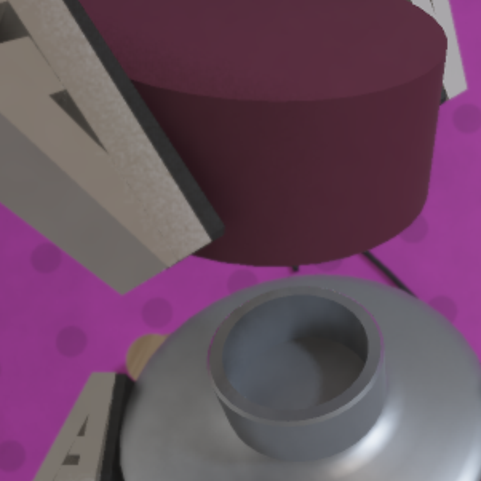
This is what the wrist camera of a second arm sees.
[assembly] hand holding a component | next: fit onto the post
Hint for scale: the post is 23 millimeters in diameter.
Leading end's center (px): (275, 175)
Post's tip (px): (295, 348)
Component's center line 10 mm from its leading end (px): (265, 50)
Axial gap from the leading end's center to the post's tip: 26.8 mm
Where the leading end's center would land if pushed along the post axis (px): (313, 359)

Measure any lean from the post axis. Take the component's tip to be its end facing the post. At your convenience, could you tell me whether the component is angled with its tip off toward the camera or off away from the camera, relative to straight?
Toward

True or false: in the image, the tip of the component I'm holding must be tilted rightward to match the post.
True

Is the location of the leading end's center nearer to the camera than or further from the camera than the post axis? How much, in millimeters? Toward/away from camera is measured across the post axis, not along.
Nearer, 2.2 mm

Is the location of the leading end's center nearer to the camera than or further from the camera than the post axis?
Nearer
